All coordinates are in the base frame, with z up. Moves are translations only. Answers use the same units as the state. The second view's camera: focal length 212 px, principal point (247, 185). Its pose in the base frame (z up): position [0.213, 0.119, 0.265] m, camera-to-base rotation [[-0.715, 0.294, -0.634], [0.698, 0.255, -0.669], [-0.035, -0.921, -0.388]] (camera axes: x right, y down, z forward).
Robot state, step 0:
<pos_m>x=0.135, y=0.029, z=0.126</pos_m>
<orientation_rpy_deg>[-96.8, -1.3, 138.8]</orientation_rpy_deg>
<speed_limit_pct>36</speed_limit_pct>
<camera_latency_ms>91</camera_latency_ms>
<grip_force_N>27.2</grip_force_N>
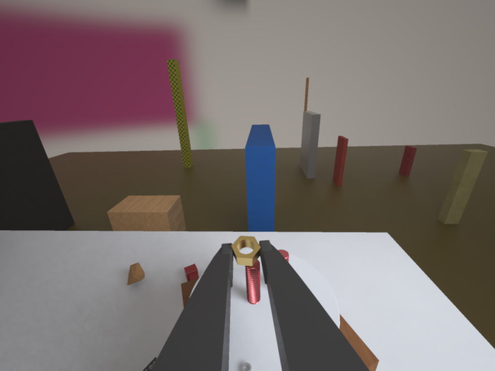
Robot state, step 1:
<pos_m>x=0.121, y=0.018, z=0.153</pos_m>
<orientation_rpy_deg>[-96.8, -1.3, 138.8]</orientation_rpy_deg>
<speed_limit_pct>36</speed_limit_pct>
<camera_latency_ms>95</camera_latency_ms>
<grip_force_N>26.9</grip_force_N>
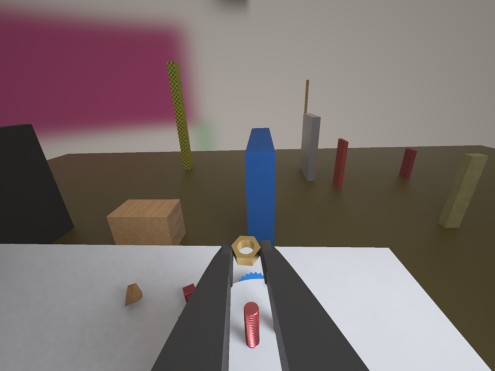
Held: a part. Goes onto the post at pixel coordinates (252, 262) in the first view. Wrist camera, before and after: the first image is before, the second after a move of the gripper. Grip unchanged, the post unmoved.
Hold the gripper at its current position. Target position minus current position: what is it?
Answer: x=0.000, y=0.000, z=0.000
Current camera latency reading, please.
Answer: 95 ms
